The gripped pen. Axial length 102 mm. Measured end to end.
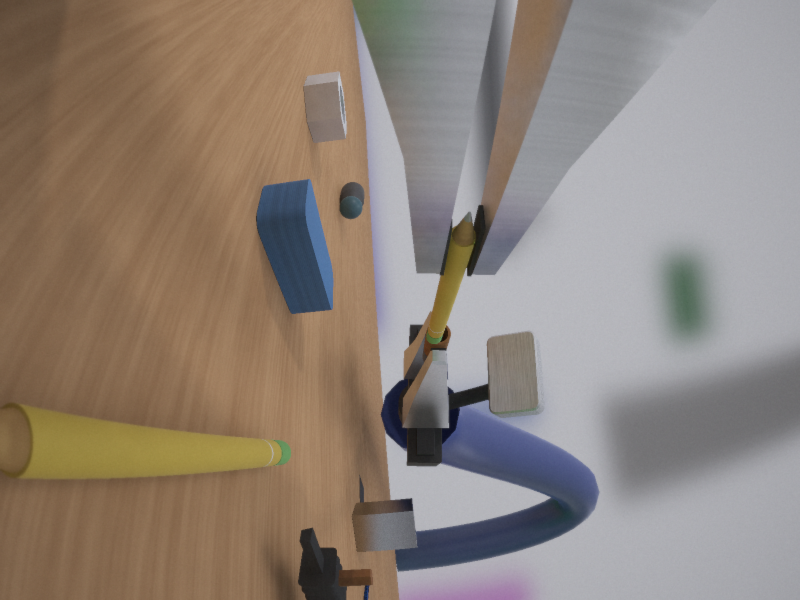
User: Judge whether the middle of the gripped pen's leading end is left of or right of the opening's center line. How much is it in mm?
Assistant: 1.8 mm left
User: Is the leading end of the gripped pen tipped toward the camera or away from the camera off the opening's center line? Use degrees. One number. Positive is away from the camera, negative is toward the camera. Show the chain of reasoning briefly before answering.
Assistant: Leading end at (433, 337)
50 mm back along its center line: (446, 295)
If it were straight, that would be at (444, 287)
The difference has a component of 7.2 px toward the camera
At about 2.51 px/mm, that's 7.2 / 2.51 = 2.9 mm
Its back end leans asin(2.9 / 50) = 3° that way, so its leading end points away from the camera
So: 3
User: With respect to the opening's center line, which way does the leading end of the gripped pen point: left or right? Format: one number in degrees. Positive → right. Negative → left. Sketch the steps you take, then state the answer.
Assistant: Leading end at (433, 337)
50 mm back along its center line: (446, 295)
If it were straight, that would be at (444, 287)
The difference has a component of 3.7 px right
At about 2.82 px/mm, that's 3.7 / 2.82 = 1.3 mm
Its back end leans asin(1.3 / 50) = 1° that way, so its leading end points left
So: -1
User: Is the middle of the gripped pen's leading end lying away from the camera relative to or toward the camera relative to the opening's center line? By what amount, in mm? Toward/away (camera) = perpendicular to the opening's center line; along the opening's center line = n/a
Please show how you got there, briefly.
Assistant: Leading end at (433, 337), opening at (438, 333)
Gap along the axis ≈ 9.0 mm
Pushed straight in, it lands at (432, 344)
Its miss has a component of 11.9 px toward the camera
Scale that way ≈ 1.93 px/mm
Offset = 11.9 / 1.93 = 6.2 mm
So: 6.2 mm toward
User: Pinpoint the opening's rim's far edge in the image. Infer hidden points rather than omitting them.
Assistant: (440, 324)
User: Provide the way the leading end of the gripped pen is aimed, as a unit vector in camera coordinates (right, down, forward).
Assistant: [-0.01, 0.38, 0.93]
